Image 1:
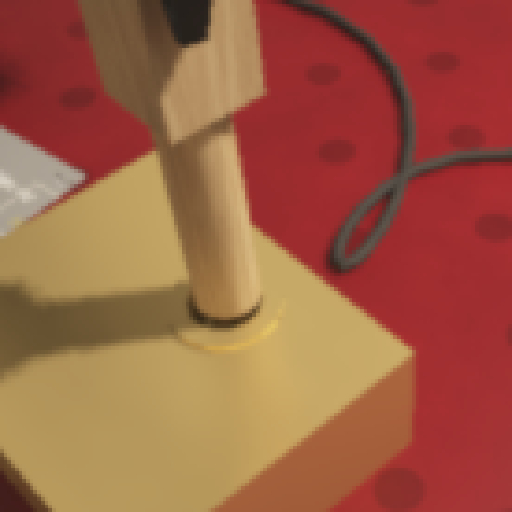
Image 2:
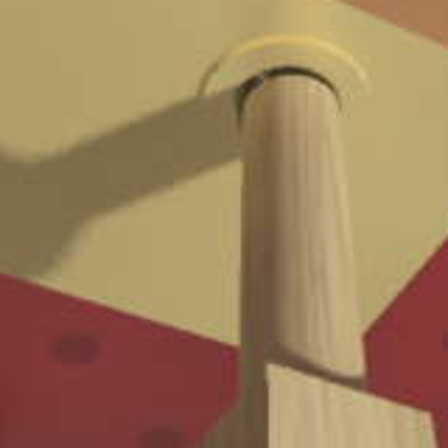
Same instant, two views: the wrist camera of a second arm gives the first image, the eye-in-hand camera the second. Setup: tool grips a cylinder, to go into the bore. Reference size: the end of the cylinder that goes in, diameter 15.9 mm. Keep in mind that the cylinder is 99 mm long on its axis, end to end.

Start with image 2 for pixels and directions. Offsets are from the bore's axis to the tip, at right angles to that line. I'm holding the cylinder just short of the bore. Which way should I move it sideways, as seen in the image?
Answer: Left.

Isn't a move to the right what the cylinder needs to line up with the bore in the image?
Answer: No

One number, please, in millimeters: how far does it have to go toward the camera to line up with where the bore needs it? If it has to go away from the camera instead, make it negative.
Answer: -0.9 mm

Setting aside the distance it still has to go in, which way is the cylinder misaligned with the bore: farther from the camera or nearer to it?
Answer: Nearer

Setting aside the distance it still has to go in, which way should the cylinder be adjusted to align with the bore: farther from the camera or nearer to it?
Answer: Farther
